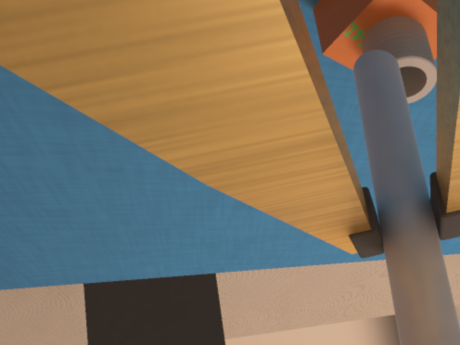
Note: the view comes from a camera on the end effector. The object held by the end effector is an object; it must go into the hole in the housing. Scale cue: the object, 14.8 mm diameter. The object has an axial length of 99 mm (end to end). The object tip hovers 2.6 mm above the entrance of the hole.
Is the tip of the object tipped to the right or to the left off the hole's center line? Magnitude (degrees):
Right, 1 degree

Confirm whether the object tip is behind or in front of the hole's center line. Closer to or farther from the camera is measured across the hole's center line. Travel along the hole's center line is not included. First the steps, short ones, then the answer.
Tip at [376, 70], hole at [404, 83]
Gap along the axis ≈ 2.6 mm
Pushed straight in, it lands at [374, 64]
Its miss has a component of 25.8 px toward the viewer
Scale that way ≈ 2.11 px/mm
Offset = 25.8 / 2.11 = 12.2 mm
Answer: In front

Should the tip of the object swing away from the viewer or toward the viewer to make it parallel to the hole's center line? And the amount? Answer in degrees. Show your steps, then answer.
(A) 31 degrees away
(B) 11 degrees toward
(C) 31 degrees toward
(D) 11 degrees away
Tip at [376, 70]
50 mm back along its center line: [402, 199]
If it were straight, that would be at [411, 213]
The difference has a component of 13.3 px toward the viewer
At about 1.43 px/mm, that's 13.3 / 1.43 = 9.3 mm
Its back end leans asin(9.3 / 50) = 11° that way, so its tip points away from the viewer
Answer: B
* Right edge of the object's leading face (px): [399, 65]
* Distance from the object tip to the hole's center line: 14.7 mm
